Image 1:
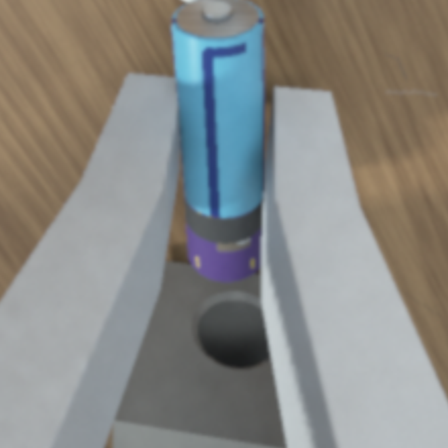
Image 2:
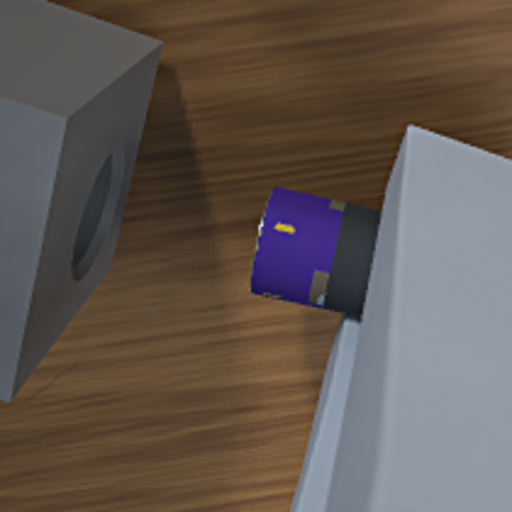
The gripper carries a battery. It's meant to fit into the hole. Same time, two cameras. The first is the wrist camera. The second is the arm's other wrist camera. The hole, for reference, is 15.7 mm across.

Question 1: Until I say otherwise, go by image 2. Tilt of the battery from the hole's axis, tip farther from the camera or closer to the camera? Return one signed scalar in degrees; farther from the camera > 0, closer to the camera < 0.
2
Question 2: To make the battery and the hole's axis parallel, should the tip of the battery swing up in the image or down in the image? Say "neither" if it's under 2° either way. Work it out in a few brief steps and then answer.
Tip at (261, 239)
10 mm back along its center line: (338, 256)
If it were straight, that would be at (336, 263)
The difference has a component of 6.7 px up in the image
At about 7.59 px/mm, that's 6.7 / 7.59 = 0.9 mm
Its tail end leans asin(0.9 / 10) = 5° that way, so its tip points down in the image
Answer: up
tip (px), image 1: (226, 252)
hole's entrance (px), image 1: (237, 328)
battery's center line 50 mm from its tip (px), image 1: (217, 16)
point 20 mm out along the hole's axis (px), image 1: (245, 255)
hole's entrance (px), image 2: (99, 213)
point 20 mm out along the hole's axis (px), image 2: (254, 261)
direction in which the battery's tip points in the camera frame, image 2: [-0.96, -0.22, -0.16]
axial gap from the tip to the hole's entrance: 20.1 mm
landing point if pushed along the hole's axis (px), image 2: (104, 189)
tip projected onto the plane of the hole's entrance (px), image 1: (219, 326)
